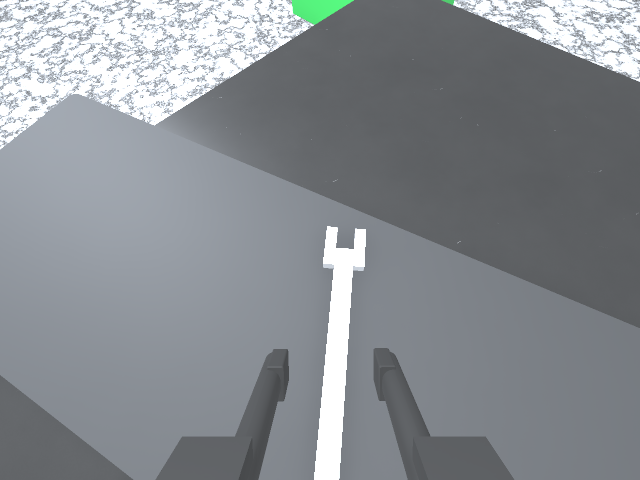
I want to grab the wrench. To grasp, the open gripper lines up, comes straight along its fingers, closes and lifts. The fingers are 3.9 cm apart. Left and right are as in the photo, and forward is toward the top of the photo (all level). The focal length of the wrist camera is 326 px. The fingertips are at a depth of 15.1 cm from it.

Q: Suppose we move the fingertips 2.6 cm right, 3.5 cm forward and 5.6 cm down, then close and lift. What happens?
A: A finger hits the wrench on the way in.

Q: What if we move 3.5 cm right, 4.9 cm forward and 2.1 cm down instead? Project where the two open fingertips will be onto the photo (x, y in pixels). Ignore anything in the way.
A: (355, 279) and (422, 279)

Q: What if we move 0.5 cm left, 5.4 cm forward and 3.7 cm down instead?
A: (291, 282) and (352, 281)
